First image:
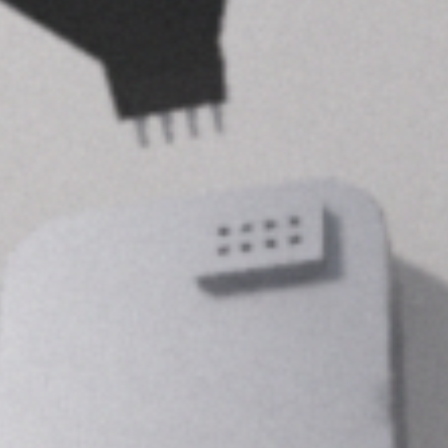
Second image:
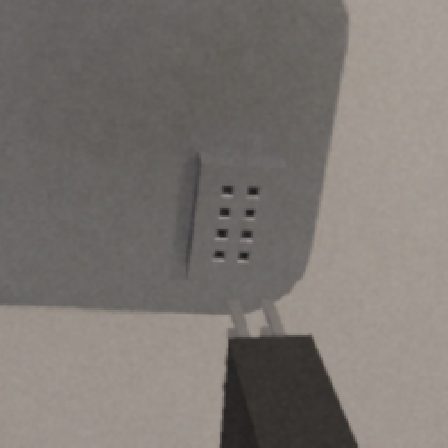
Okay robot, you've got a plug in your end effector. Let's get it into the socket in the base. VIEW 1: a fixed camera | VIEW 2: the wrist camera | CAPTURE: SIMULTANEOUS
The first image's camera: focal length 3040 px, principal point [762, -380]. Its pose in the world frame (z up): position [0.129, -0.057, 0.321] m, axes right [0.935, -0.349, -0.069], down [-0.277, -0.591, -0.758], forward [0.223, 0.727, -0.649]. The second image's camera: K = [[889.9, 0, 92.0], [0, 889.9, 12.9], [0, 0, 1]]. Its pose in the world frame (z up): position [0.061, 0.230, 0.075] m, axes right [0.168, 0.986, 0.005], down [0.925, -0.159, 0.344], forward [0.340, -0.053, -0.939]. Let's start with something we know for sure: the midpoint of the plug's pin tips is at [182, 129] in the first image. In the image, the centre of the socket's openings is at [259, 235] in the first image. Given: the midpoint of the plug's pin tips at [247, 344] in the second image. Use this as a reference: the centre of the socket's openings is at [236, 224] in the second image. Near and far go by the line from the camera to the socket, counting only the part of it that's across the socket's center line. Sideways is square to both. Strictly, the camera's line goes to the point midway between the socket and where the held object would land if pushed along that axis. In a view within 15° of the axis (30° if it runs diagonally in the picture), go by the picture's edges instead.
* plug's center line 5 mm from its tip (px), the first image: [175, 104]
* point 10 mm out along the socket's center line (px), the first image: [246, 192]
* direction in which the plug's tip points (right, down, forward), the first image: [0.07, 0.79, 0.61]
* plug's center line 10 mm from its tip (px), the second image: [270, 418]
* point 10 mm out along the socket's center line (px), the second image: [248, 268]
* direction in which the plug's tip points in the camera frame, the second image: [-0.06, -0.35, 0.93]
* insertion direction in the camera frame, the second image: [-0.01, -0.34, 0.94]
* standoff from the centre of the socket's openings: 30.5 mm
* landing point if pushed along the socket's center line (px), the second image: [209, 190]
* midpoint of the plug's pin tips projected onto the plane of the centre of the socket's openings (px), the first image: [223, 263]

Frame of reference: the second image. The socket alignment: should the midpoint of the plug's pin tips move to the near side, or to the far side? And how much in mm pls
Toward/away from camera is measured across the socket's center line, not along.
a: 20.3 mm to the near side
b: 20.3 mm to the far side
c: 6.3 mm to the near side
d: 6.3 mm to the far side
d

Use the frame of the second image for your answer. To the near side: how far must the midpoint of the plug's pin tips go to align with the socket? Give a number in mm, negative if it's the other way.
-6.3

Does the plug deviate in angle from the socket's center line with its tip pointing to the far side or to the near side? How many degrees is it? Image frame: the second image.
near side, 1°

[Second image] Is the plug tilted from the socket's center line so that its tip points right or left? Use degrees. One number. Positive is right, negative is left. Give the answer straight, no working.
-3

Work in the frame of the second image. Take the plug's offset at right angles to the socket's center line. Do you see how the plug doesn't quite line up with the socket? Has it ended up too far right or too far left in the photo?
It's ended up too far left.

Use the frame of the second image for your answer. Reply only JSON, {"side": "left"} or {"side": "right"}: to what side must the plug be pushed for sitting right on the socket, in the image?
{"side": "right"}

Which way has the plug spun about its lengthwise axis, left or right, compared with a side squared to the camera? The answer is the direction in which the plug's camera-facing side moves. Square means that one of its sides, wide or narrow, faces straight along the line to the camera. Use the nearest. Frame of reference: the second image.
right

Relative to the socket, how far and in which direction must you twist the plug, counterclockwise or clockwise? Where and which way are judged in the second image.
Twist it 3° clockwise.

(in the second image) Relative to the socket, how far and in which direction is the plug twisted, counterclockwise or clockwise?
It's twisted 3° counterclockwise.
